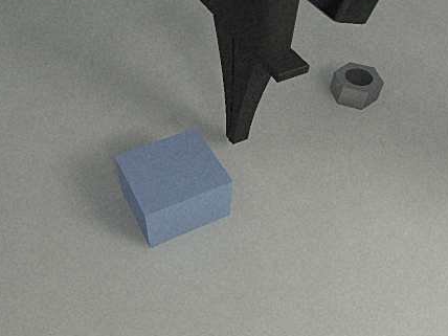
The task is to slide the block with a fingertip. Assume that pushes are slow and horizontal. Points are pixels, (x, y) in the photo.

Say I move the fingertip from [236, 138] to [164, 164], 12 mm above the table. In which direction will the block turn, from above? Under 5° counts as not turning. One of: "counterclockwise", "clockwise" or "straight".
counterclockwise
